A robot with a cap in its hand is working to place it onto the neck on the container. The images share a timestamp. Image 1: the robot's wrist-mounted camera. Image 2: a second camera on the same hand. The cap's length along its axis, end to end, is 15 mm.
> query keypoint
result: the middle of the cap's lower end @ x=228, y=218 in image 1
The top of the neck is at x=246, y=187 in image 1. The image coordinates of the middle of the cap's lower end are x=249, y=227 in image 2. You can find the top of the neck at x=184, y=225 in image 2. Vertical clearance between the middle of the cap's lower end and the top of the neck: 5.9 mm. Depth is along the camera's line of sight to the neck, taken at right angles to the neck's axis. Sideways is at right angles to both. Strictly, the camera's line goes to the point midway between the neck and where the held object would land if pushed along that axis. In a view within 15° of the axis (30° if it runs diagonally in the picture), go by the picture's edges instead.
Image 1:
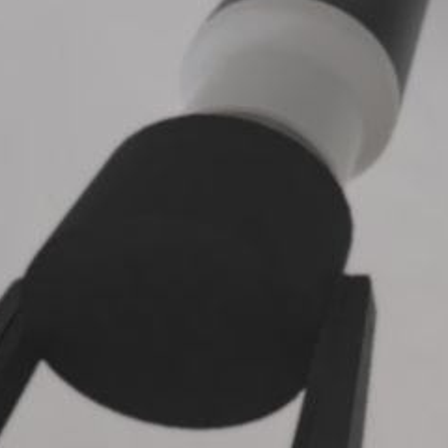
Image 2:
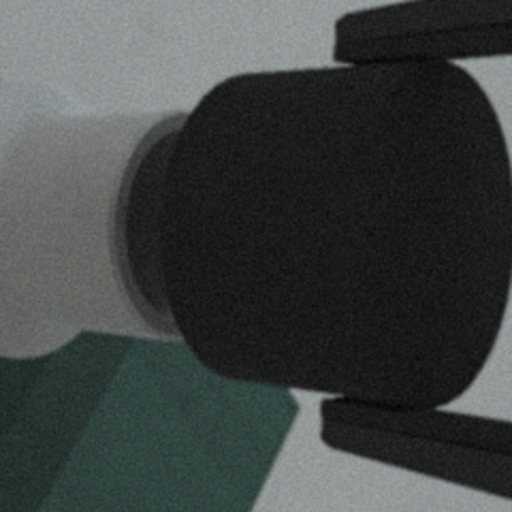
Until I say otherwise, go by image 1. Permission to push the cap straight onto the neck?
Yes. It's lined up and straight, so push it straight on.
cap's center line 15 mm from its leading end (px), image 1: x=174, y=326
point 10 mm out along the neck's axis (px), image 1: x=216, y=248
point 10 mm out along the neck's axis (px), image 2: x=292, y=229
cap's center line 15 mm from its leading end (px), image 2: x=433, y=234
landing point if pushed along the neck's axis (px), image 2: x=187, y=224
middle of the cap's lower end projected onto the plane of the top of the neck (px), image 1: x=245, y=184
